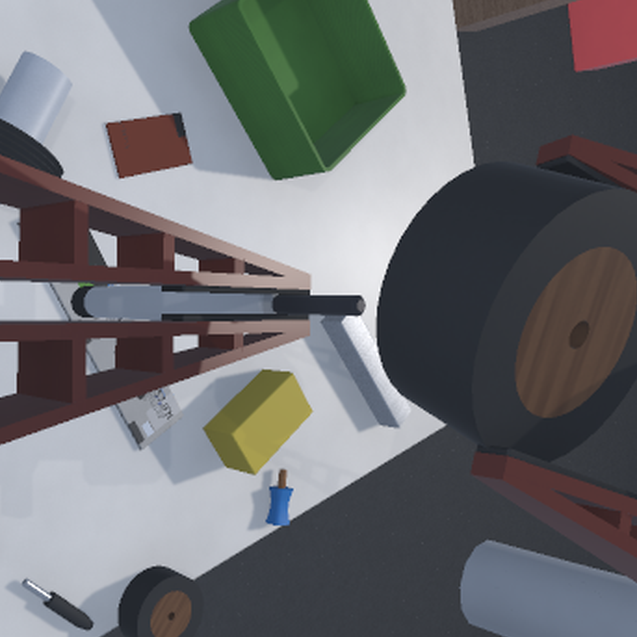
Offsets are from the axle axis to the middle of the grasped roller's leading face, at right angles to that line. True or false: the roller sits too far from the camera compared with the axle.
False

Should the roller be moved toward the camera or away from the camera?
away from the camera

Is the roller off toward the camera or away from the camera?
toward the camera

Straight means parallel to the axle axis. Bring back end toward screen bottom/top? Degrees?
Toward screen top, 19°

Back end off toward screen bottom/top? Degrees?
Toward screen bottom, 19°

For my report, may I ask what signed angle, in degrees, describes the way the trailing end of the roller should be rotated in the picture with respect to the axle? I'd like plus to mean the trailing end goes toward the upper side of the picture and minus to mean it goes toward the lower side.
+19°

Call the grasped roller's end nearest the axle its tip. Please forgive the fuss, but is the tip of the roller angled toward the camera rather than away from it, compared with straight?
No

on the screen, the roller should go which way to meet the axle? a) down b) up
a

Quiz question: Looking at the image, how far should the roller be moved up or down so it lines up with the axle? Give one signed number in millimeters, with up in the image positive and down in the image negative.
-3.1 mm
